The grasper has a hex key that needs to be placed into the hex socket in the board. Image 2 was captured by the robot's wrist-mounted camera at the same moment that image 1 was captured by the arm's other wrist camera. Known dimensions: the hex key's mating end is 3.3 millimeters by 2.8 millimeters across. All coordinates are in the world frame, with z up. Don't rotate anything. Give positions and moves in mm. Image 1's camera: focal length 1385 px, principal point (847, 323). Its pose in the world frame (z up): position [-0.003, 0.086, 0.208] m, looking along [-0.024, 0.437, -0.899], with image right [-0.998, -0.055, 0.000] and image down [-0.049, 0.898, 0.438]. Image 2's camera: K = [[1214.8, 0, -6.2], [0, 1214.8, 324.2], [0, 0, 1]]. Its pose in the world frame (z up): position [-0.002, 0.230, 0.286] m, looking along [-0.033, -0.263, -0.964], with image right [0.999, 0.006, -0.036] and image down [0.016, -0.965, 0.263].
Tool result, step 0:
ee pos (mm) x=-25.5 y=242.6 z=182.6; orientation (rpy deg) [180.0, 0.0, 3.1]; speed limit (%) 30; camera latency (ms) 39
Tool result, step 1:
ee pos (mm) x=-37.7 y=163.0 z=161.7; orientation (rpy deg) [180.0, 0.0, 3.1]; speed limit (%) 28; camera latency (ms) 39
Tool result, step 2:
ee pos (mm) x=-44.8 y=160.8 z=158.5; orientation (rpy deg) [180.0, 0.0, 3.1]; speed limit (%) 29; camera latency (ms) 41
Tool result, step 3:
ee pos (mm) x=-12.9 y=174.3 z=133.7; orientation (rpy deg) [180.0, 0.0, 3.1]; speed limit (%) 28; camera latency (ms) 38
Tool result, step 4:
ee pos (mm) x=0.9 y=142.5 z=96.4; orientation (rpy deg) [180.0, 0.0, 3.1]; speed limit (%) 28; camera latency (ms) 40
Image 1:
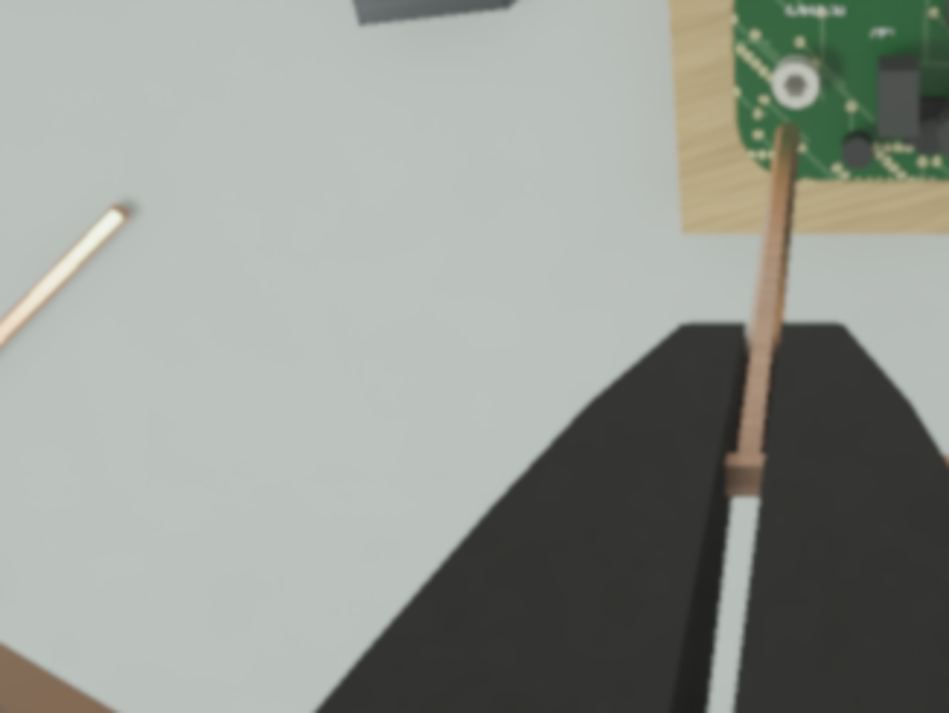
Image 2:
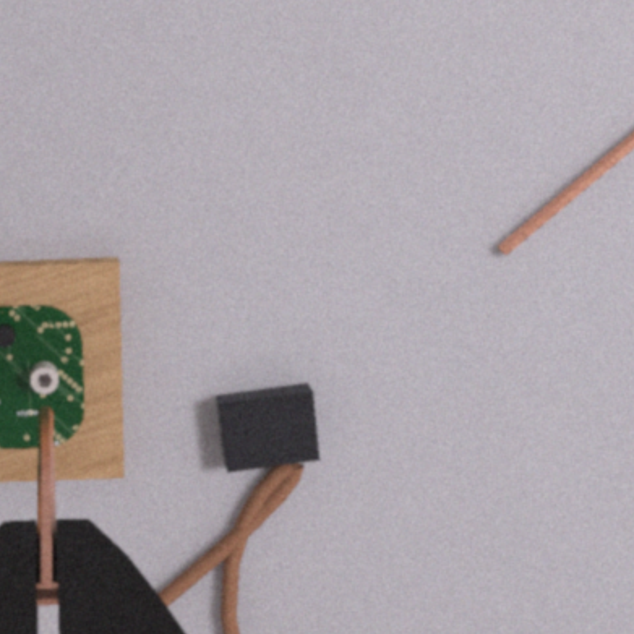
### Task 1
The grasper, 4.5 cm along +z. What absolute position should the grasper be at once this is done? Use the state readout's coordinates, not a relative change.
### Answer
x=0.9 y=142.5 z=141.4
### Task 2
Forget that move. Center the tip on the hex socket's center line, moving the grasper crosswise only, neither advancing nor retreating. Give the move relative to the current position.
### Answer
x=-0.2 y=0.1 z=0.0
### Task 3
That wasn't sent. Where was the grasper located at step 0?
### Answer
x=-25.5 y=242.6 z=182.6
